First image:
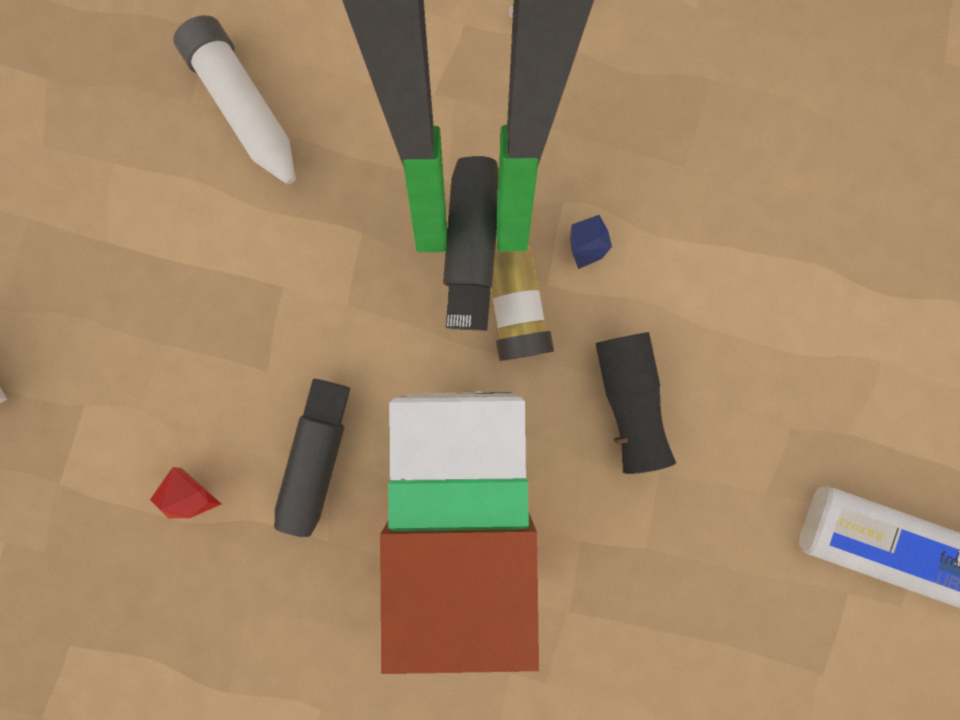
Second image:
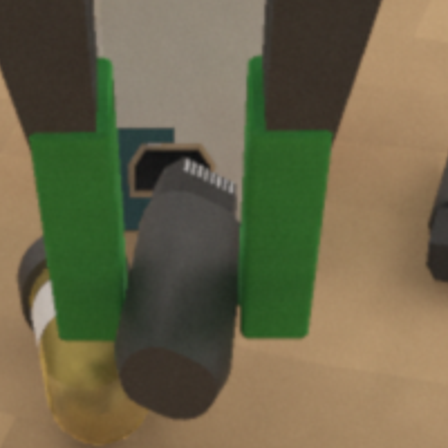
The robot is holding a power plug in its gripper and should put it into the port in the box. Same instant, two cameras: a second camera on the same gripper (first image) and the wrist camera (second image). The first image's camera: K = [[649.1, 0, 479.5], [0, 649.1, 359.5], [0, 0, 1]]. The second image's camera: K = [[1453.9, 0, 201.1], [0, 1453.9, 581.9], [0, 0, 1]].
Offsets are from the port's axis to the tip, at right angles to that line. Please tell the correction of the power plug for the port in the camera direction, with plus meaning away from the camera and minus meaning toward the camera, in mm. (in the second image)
+7.1 mm

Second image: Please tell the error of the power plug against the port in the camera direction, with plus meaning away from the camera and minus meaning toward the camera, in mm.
-7.1 mm

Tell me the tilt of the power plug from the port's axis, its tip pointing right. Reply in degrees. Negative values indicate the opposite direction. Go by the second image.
5

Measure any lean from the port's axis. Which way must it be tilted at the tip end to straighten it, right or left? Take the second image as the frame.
left

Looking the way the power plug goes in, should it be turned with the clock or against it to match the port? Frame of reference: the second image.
Against it

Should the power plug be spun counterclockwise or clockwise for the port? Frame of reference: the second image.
Counterclockwise
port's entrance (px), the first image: [478, 393]
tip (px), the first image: [464, 329]
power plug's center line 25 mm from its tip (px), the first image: [470, 251]
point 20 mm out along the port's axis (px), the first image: [477, 332]
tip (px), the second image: [199, 189]
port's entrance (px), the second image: [172, 170]
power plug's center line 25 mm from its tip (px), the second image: [186, 270]
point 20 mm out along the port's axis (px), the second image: [172, 227]
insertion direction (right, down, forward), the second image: [-0.02, -0.68, 0.74]
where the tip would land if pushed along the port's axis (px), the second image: [197, 131]
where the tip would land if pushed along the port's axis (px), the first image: [464, 394]
